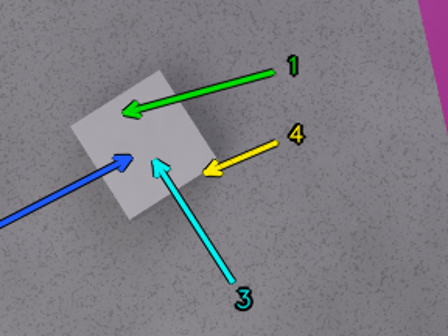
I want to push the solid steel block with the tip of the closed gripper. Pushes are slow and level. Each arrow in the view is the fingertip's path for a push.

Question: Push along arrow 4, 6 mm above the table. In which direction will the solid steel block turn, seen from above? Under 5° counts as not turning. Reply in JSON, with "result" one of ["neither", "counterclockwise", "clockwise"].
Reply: {"result": "clockwise"}
